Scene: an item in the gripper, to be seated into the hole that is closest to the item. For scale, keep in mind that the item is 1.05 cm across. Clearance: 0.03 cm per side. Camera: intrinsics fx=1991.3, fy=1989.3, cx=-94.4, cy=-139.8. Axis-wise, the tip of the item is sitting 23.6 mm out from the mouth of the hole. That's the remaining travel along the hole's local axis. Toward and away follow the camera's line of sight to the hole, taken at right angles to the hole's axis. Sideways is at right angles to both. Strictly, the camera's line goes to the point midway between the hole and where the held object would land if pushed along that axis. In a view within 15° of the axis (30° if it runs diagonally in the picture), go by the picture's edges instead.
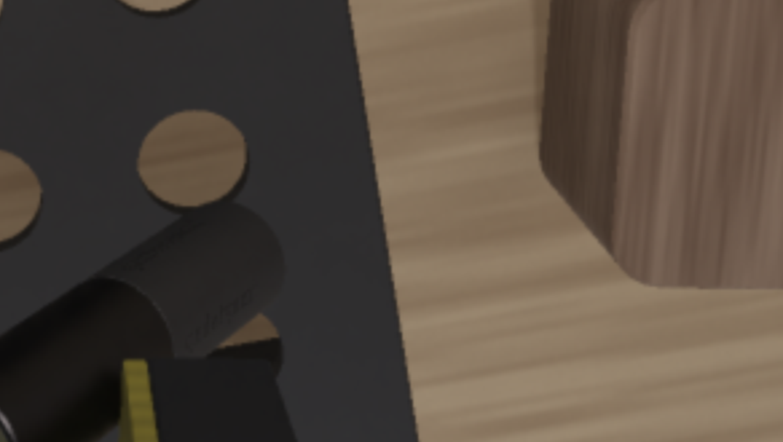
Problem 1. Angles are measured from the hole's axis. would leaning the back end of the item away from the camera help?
yes
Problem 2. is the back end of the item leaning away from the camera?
no
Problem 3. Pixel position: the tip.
x=231, y=256
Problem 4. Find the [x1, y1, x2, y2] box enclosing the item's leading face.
[180, 201, 284, 311]
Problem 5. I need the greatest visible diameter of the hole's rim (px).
112
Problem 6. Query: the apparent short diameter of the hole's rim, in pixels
105
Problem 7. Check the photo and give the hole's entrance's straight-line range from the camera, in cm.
20.3 cm
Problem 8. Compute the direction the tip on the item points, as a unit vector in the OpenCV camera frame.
[0.57, -0.16, 0.81]
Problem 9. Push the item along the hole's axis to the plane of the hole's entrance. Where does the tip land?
x=197, y=163
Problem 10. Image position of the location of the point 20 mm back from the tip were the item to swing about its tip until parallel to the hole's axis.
x=269, y=358
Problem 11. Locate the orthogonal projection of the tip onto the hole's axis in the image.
x=228, y=257
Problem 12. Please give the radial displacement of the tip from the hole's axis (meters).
0.000
